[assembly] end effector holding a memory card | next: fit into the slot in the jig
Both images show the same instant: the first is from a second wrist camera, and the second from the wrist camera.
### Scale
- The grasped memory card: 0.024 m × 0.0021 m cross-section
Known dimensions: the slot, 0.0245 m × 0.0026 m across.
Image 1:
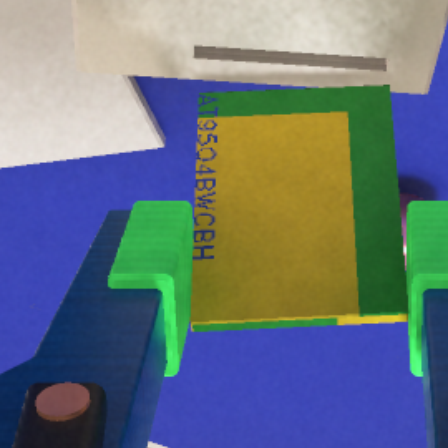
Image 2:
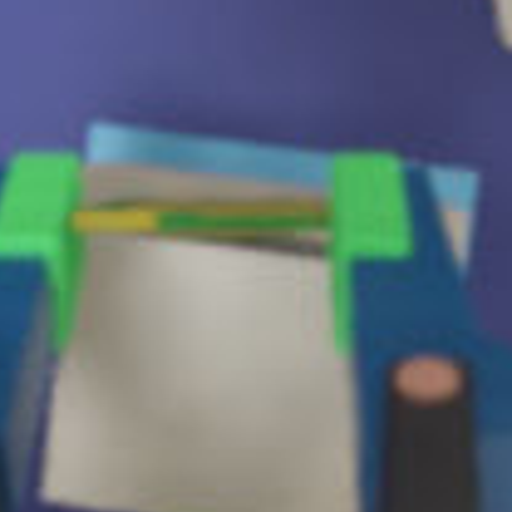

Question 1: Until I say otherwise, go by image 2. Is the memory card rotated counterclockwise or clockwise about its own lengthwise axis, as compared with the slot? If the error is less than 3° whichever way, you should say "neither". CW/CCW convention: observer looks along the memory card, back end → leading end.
counterclockwise
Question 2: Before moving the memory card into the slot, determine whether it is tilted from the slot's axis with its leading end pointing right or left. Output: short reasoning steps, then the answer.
Leading end at [227, 208]
30 mm back along its center line: [199, 220]
If it were straight, that would be at [211, 221]
The difference has a component of 11.3 px left
At about 10.57 px/mm, that's 11.3 / 10.57 = 1.1 mm
Its back end leans asin(1.1 / 30) = 2° that way, so its leading end points right
=> right
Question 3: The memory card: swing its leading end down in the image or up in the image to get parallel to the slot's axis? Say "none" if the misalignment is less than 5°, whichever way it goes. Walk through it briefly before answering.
Leading end at [227, 208]
30 mm back along its center line: [199, 220]
If it were straight, that would be at [211, 221]
The difference has a component of 0.6 px up in the image
At about 10.53 px/mm, that's 0.6 / 10.53 = 0.1 mm
Its back end leans asin(0.1 / 30) = 0° that way
=> none
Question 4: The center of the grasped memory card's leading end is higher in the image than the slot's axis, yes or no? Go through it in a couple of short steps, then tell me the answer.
Leading end at [227, 208], slot at [231, 237]
Gap along the axis ≈ 2.8 mm
Pushed straight in, it lands at [228, 207]
Its miss has a component of 30.0 px up in the image
Scale that way ≈ 8.55 px/mm
Offset = 30.0 / 8.55 = 3.5 mm
=> yes
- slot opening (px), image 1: [291, 58]
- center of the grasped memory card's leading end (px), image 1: [294, 92]
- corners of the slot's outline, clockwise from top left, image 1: [194, 45], [389, 58], [386, 71], [193, 58]
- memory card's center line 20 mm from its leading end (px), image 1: [298, 229]
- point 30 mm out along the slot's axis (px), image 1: [286, 268]
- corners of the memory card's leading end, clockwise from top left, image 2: [123, 198], [332, 199], [332, 218], [123, 216]
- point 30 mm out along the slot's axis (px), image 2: [216, 256]
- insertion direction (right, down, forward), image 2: [0.02, 0.13, 0.99]
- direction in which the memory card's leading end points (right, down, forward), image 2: [0.05, 0.13, 0.99]
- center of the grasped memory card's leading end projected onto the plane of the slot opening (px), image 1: [295, 75]
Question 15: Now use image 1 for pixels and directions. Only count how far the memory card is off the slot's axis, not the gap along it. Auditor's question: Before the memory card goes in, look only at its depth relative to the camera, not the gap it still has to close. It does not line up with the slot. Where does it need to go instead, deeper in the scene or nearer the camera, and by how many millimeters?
Nearer the camera, 3.5 mm
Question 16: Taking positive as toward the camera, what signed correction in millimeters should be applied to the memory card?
+3.5 mm
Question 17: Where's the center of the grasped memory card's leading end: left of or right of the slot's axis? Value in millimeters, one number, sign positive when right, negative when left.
0.5
